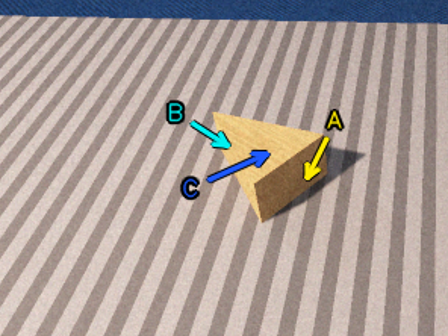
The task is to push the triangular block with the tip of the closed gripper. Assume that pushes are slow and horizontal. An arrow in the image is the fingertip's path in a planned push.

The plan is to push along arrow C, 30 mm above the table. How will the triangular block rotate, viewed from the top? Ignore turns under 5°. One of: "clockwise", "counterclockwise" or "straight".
counterclockwise
